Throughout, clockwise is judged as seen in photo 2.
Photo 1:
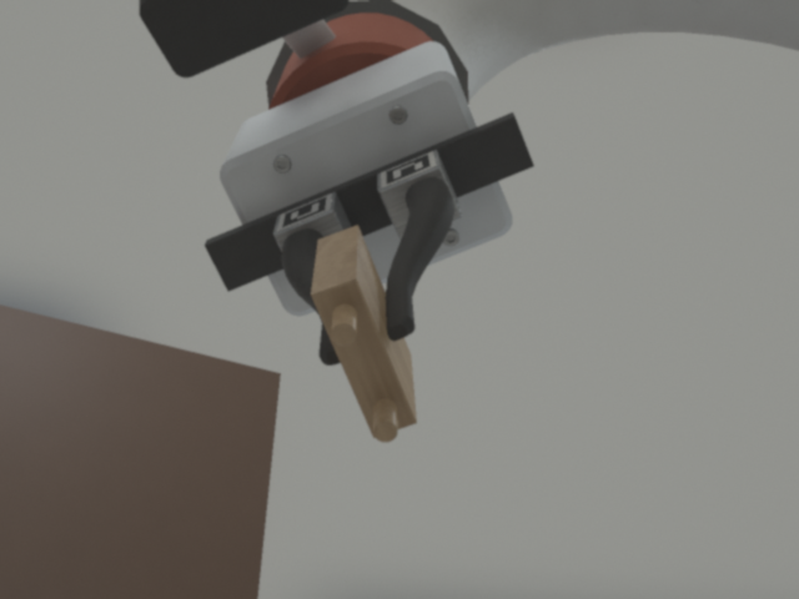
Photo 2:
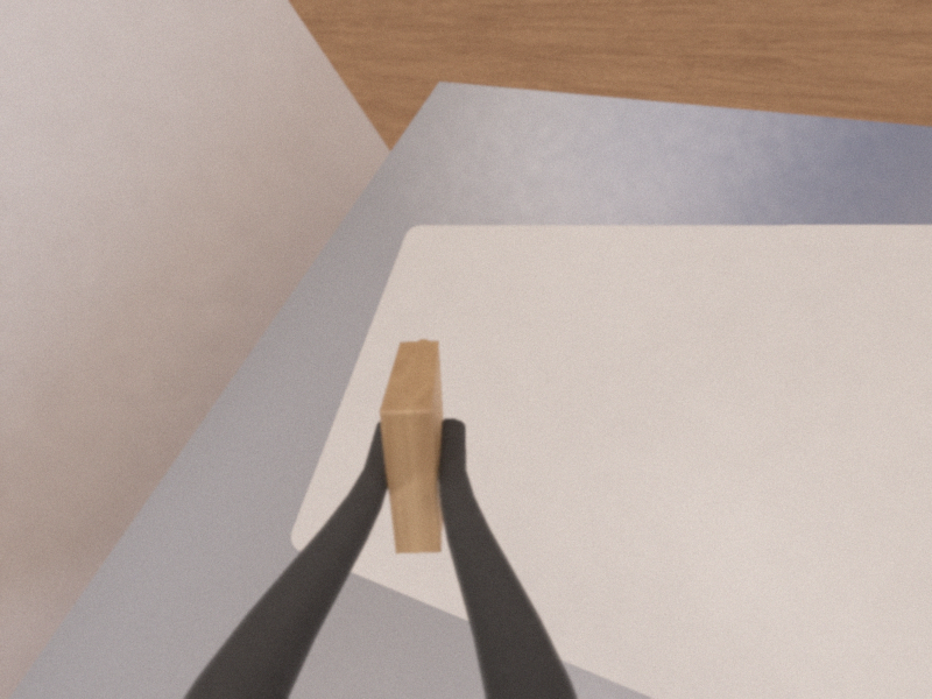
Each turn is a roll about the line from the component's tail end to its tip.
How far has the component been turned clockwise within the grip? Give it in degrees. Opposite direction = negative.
-2

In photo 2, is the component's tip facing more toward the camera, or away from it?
away

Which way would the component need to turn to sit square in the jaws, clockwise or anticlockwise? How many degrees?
clockwise, 2°
